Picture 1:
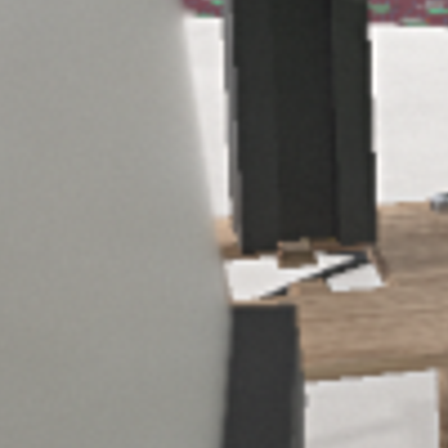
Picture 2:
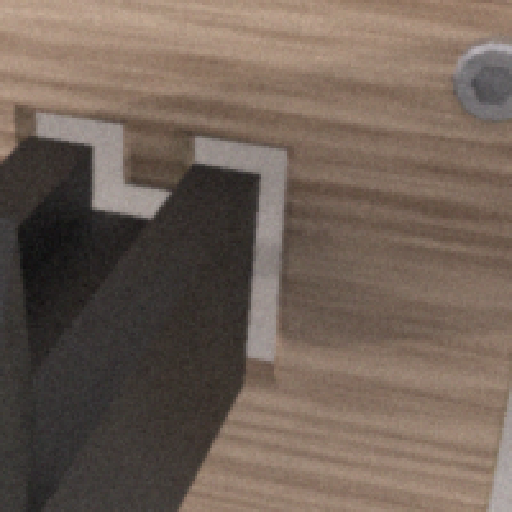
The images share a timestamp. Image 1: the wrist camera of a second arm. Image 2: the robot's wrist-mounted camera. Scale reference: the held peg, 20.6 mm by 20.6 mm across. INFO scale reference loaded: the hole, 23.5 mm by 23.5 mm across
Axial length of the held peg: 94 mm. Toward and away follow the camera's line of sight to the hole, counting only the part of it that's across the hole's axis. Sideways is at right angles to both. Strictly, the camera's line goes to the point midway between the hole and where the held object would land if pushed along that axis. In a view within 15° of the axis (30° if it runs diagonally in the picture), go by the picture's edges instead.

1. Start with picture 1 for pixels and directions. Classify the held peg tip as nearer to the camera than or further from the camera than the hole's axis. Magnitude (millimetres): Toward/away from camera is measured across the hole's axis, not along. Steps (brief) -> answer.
Picture 1: tip at [302, 233], hole at [302, 264]
Picture 2: tip at [139, 263], hole at [152, 252]
Let g be the gap along the axis, d the offset away from picture 1's camera, and s the offset to the right in picture 1
s ≈ 0.0 mm
In picture 1 it looks 4.6 mm out along the axis: 0.94 g + 0.34 d = 4.6
In picture 2 it looks 1.4 mm out along the axis: 0.59 g - 0.77 d - 0.26 s = 1.4
Solving: g = 4.3 mm, d = 1.5 mm
Answer: further, 1.5 mm
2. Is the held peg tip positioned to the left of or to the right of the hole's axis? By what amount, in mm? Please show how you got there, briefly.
Tip at [302, 233], hole at [302, 264]
Gap along the axis ≈ 4.4 mm
Pushed straight in, it lands at [303, 260]
Its miss has a component of 0.2 px to the right
Scale that way ≈ 6.44 px/mm
Offset = 0.2 / 6.44 = 0.0 mm
Answer: 0.0 mm
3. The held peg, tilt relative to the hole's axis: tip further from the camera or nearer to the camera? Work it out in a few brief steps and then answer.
If it were straight, the held peg would be seen about 71° from end-on
It's seen about 77° from end-on
Its tail end leans 77 - 71 = 6° further from the camera, so its tip points nearer to the camera
Answer: nearer
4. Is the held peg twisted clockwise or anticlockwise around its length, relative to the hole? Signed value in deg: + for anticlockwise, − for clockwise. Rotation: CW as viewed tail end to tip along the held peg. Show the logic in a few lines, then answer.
Across its tip, its midline runs from [236, 239] to [367, 228]
Matched to the hole, that would run from [236, 239] to [367, 228]
So it's rolled about 0°
Answer: 0
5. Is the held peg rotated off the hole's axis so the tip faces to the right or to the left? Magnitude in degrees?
right, 1°
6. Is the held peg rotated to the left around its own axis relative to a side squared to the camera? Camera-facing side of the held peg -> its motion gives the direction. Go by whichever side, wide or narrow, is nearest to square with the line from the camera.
no
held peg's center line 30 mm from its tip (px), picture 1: [294, 42]
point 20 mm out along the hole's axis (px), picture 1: [299, 138]
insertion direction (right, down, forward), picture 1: [0.01, 0.99, 0.12]
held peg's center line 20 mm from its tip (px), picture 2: [59, 373]
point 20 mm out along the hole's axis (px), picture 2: [78, 376]
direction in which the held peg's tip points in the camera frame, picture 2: [0.28, -0.54, 0.80]
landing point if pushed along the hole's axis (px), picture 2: [154, 238]
